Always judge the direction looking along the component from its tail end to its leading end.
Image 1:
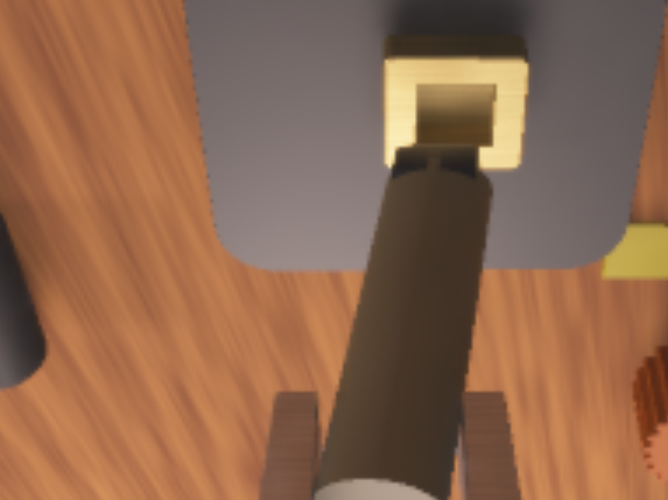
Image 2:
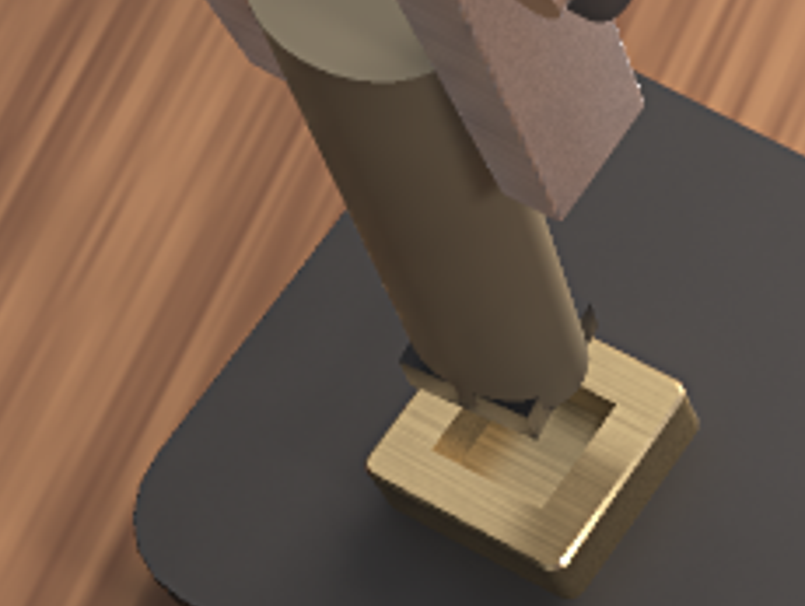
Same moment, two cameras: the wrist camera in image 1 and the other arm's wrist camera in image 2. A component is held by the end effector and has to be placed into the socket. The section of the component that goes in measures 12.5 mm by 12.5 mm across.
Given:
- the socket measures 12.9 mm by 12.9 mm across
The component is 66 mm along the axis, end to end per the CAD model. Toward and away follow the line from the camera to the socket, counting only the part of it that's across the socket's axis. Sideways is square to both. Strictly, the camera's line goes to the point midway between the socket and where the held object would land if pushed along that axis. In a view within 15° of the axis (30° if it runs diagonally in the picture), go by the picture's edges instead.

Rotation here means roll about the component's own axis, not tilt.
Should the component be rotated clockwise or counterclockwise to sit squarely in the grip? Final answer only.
clockwise
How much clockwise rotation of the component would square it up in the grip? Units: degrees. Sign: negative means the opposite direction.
7
